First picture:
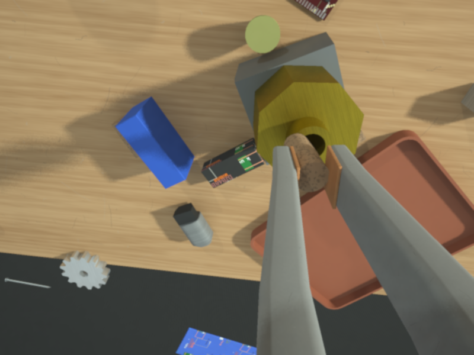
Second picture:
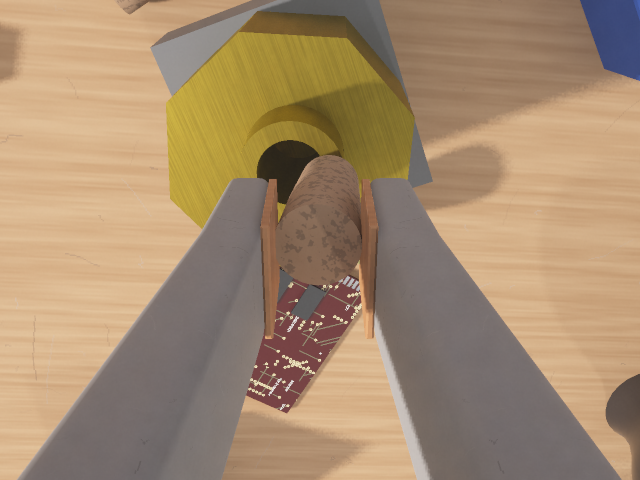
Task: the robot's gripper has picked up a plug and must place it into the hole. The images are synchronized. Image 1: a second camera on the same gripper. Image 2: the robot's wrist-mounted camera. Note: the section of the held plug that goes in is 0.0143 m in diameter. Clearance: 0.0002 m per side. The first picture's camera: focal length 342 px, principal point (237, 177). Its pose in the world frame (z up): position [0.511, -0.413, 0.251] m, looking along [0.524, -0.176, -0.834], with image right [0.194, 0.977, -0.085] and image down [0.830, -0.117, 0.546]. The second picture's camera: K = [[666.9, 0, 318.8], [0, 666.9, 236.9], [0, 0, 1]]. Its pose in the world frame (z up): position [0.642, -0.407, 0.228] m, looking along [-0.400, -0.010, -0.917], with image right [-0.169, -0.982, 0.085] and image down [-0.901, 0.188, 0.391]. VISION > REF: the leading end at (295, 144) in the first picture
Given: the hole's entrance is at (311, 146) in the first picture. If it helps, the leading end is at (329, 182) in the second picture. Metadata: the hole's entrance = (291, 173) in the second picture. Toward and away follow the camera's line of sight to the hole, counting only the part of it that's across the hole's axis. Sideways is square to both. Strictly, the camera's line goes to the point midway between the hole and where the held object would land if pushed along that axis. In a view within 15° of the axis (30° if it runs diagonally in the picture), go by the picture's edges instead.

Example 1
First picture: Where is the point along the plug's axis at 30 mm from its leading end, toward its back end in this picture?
(311, 175)

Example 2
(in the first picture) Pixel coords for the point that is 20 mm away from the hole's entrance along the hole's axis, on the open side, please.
(320, 165)

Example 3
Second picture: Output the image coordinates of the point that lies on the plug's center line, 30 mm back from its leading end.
(318, 240)

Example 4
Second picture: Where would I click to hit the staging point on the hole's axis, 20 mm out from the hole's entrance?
(284, 209)

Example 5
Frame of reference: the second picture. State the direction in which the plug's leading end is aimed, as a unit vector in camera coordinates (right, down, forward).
[0.08, -0.41, 0.91]

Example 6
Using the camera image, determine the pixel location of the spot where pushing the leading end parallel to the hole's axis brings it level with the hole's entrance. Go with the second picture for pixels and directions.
(329, 182)

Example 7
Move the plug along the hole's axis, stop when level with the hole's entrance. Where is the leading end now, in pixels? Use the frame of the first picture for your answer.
(295, 144)

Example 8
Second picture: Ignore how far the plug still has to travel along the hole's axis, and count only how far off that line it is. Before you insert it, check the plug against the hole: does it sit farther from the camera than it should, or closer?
Farther

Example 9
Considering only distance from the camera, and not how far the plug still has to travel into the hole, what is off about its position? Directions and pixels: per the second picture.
It is too far from the camera

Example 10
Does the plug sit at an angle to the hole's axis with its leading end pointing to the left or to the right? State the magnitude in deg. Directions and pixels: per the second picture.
right, 3°

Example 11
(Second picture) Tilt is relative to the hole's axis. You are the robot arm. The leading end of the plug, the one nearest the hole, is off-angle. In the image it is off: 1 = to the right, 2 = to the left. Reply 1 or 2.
1

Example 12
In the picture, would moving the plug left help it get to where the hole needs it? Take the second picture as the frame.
Yes

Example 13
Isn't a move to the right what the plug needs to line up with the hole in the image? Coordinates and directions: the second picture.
No
